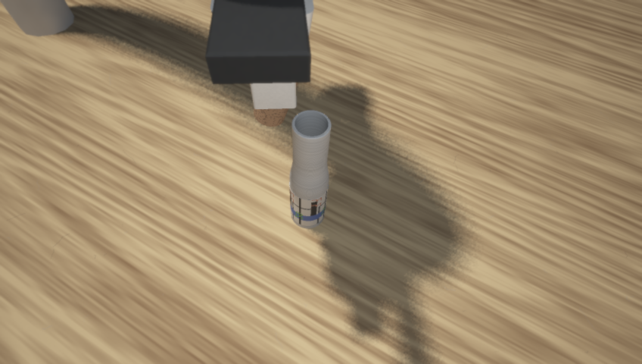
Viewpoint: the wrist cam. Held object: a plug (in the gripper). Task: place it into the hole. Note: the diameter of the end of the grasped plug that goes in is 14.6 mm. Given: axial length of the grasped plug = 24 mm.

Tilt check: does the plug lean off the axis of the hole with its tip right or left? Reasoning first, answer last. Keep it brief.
Tip at (269, 115)
10 mm back along its center line: (273, 97)
If it were straight, that would be at (267, 96)
The difference has a component of 6.2 px right
At about 2.57 px/mm, that's 6.2 / 2.57 = 2.4 mm
Its back end leans asin(2.4 / 10) = 14° that way, so its tip points left
Answer: left

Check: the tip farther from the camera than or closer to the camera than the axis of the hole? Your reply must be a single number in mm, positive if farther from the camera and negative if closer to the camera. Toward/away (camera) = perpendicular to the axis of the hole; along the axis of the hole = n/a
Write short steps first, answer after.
Tip at (269, 115), hole at (311, 123)
Gap along the axis ≈ 8.5 mm
Pushed straight in, it lands at (270, 129)
Its miss has a component of 4.7 px closer to the camera
Scale that way ≈ 1.67 px/mm
Offset = 4.7 / 1.67 = 2.8 mm
Answer: -2.8

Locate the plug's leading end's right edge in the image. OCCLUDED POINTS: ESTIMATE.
(284, 117)

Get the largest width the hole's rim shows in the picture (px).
33

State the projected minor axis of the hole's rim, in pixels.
25

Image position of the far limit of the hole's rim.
(310, 111)

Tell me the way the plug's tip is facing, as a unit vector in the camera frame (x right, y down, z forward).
[-0.29, 0.54, 0.79]

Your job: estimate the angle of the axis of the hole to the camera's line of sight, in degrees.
44

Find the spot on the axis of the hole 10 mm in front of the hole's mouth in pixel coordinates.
(312, 107)
